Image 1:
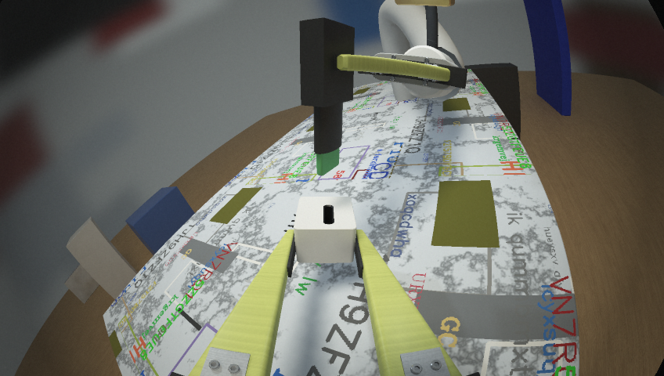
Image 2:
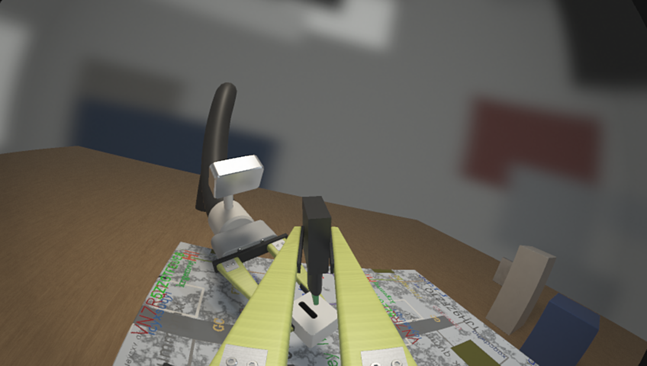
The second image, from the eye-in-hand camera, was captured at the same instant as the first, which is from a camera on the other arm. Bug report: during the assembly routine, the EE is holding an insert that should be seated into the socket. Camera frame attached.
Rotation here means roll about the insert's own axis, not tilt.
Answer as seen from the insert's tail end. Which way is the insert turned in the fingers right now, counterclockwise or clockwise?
Counterclockwise
